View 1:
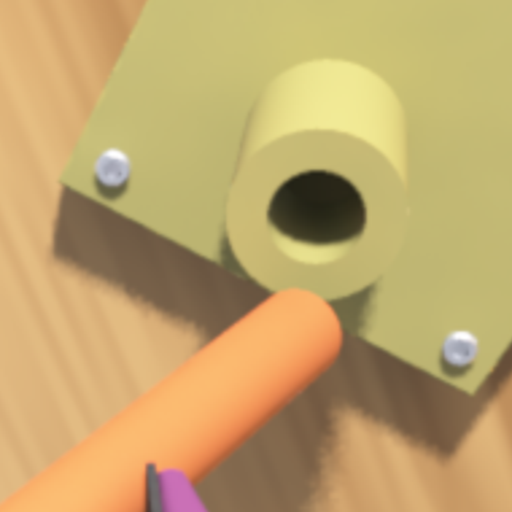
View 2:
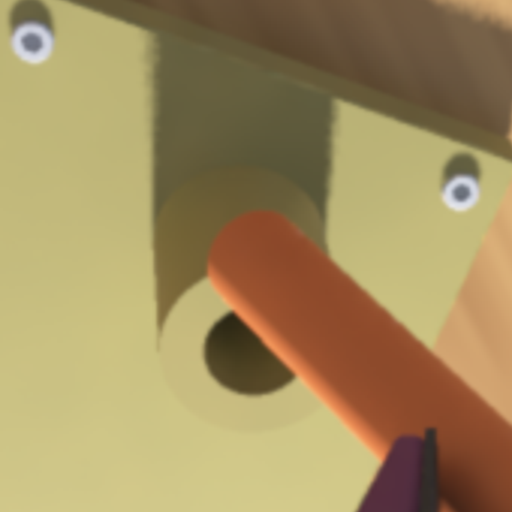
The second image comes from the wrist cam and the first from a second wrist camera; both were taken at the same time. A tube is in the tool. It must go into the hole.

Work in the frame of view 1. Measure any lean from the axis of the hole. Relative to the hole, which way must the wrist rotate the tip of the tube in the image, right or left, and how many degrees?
Left, 21.1 degrees

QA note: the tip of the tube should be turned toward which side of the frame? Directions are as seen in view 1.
Left

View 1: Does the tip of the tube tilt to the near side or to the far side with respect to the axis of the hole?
Far side

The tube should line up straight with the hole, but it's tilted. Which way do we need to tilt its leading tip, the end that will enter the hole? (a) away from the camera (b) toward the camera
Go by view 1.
b

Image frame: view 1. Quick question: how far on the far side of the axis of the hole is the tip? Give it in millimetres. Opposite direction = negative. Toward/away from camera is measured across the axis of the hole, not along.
12.5
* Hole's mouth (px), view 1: (316, 217)
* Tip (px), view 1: (298, 333)
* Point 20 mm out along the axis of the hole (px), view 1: (308, 290)
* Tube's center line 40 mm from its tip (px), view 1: (127, 474)
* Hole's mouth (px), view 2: (255, 351)
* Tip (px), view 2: (254, 257)
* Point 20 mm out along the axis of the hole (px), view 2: (269, 452)
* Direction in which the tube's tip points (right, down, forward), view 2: [-0.52, -0.52, 0.68]
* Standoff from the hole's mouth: 3.4 mm
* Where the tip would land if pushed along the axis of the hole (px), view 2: (252, 242)
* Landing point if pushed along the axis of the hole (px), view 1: (299, 320)
